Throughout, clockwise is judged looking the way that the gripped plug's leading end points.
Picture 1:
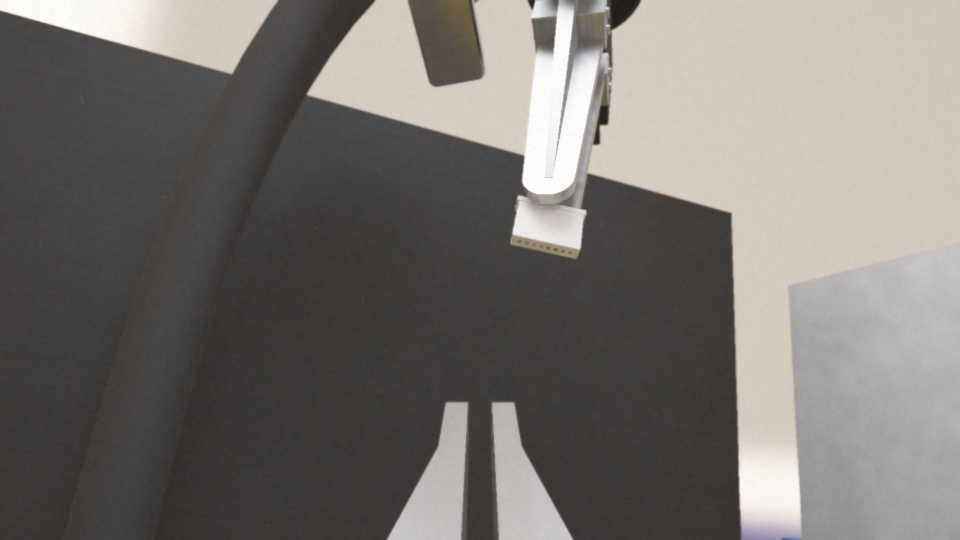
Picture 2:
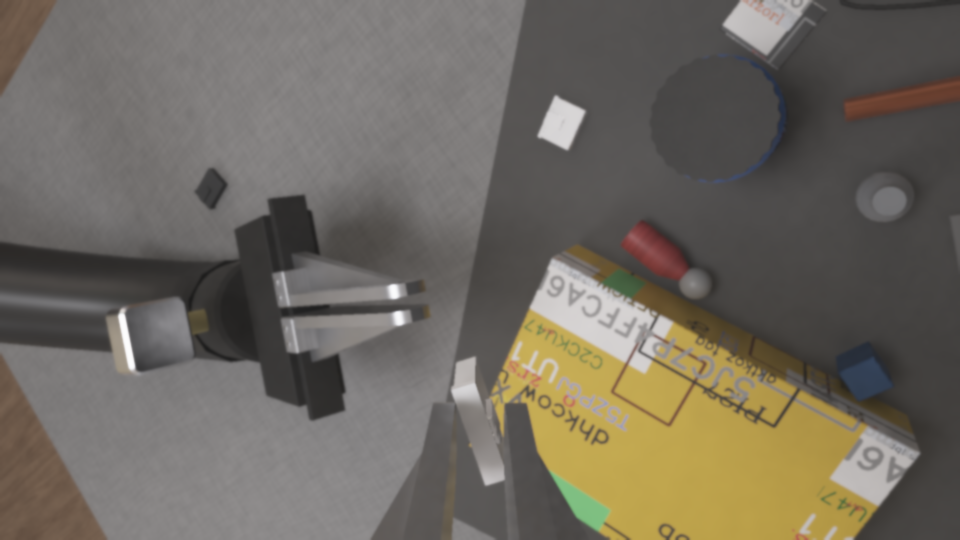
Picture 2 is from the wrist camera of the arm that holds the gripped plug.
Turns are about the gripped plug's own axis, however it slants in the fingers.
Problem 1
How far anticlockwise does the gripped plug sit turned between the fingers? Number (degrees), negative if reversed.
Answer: 18
